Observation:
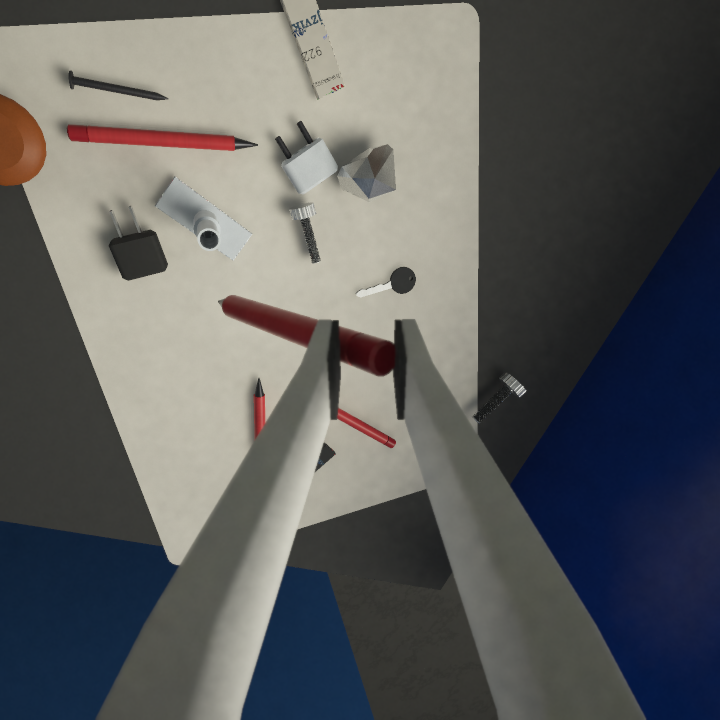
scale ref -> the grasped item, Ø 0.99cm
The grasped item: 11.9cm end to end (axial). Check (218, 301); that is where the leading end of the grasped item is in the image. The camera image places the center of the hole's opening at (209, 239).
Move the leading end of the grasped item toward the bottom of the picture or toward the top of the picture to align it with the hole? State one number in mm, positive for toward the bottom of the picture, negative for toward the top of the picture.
-15

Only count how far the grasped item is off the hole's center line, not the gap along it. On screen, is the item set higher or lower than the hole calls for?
lower

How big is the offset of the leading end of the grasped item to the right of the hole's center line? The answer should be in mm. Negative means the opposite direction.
0

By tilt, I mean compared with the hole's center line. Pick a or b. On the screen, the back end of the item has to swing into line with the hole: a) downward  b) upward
a

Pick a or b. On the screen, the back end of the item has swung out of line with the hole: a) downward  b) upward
b

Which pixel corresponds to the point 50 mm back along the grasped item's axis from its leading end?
(267, 318)

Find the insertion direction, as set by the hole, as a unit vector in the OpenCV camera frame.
[-0.31, -0.38, 0.87]

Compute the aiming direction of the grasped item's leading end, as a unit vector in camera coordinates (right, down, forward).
[-0.59, -0.22, 0.77]

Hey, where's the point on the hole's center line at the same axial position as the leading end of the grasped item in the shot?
(214, 268)

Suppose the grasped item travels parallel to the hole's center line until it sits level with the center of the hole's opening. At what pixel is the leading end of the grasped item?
(212, 265)
